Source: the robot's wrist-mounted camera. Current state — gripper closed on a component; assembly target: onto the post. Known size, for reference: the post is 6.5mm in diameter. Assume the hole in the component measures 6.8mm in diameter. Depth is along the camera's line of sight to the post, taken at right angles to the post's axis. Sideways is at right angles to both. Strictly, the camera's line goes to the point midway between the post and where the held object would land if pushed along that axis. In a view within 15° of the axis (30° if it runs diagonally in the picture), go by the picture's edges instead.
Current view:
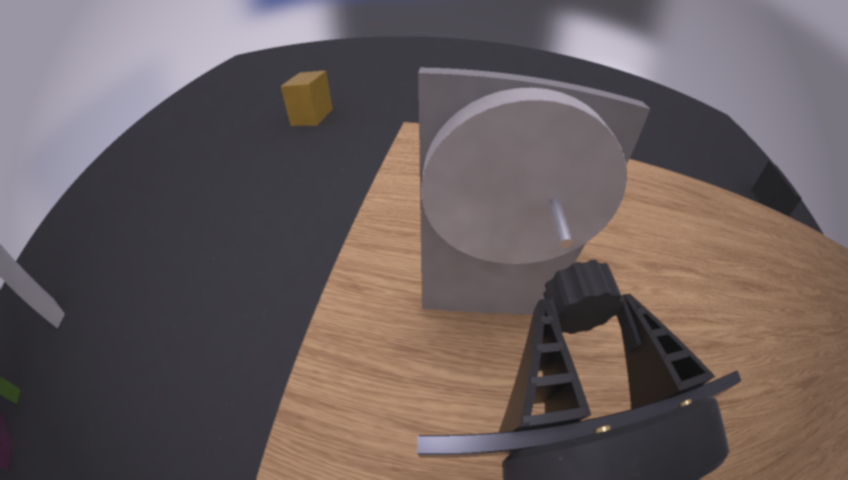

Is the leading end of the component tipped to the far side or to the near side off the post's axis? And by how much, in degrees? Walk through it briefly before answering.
If it were straight, the component would be seen about 60° from end-on
It's seen about 59° from end-on
Its tail end leans 60 - 59 = 1° to the near side, so its leading end points to the far side
Answer: far side, 1 deg
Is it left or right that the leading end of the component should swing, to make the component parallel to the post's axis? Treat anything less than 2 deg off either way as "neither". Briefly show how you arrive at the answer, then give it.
Leading end at (577, 283)
10 mm back along its center line: (584, 303)
If it were straight, that would be at (582, 303)
The difference has a component of 2.2 px right
At about 2.33 px/mm, that's 2.2 / 2.33 = 0.9 mm
Its tail end leans asin(0.9 / 10) = 5° that way, so its leading end points left
Answer: right
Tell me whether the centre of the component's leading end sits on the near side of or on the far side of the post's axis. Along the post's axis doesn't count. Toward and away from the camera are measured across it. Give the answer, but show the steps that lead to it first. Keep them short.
Leading end at (577, 283), post at (566, 243)
Gap along the axis ≈ 24.1 mm
Pushed straight on, it lands at (567, 241)
Its miss has a component of 1.6 px to the near side
Scale that way ≈ 1.27 px/mm
Offset = 1.6 / 1.27 = 1.3 mm
Answer: near side
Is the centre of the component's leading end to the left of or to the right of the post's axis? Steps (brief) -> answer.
Leading end at (577, 283), post at (566, 243)
Gap along the axis ≈ 24.1 mm
Pushed straight on, it lands at (567, 241)
Its miss has a component of 1.6 px right
Scale that way ≈ 2.01 px/mm
Offset = 1.6 / 2.01 = 0.8 mm
Answer: right
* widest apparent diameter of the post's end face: 13 px
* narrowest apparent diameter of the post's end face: 8 px
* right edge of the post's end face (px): (572, 241)
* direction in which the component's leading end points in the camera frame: [0.02, -0.71, 0.70]
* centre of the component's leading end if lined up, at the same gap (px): (576, 285)
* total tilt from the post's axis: 6 deg
